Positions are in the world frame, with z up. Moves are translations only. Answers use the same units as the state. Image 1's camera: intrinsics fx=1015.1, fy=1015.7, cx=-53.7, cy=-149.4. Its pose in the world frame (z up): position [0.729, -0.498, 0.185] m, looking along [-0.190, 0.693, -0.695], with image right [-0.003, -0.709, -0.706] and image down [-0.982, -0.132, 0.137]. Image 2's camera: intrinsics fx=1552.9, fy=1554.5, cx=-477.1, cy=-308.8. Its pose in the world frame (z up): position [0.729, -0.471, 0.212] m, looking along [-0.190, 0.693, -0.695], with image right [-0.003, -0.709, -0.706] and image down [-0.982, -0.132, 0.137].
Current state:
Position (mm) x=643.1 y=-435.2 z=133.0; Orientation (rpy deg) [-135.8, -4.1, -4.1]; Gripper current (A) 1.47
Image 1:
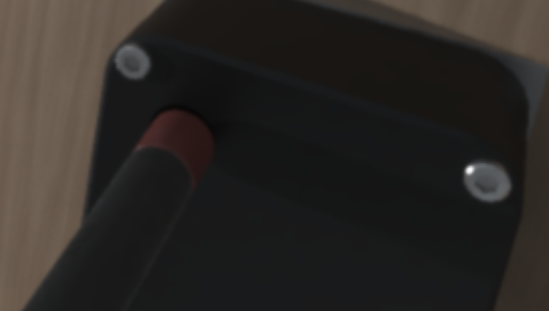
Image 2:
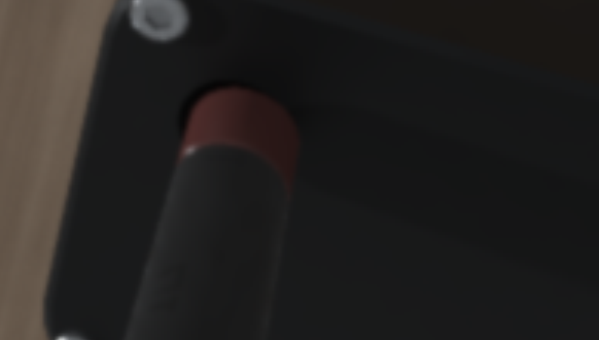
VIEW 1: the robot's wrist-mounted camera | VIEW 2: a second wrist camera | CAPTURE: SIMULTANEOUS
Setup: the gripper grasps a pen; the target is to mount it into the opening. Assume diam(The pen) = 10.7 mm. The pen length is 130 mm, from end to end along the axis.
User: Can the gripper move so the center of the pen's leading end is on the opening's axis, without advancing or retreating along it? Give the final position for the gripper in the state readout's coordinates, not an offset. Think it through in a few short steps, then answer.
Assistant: Now at x=643.1 y=-435.2 z=133.0
Move by x=-1.6 y=1.2 z=0.3
x: 643.1 - 1.6 = 641.5
y: -435.2 + 1.2 = -434.0
z: 133.0 + 0.3 = 133.3
So: x=641.5 y=-434.0 z=133.3
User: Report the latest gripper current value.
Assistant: 1.47 A
